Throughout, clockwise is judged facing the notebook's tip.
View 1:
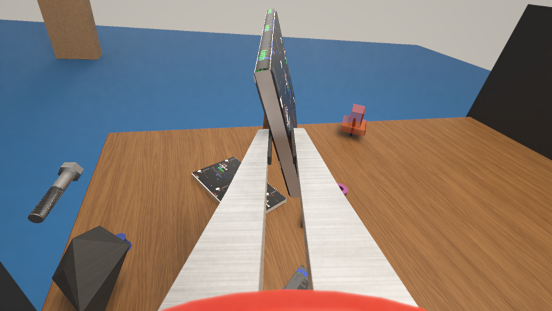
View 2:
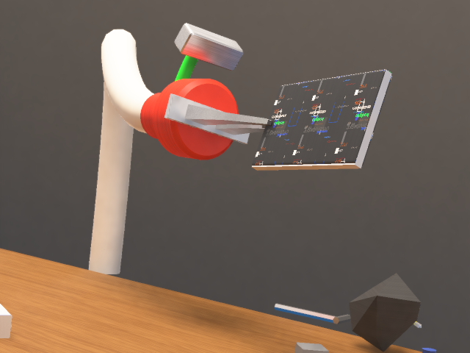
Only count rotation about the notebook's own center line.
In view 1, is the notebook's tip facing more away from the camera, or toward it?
away
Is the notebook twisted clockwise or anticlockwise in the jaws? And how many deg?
11 degrees clockwise
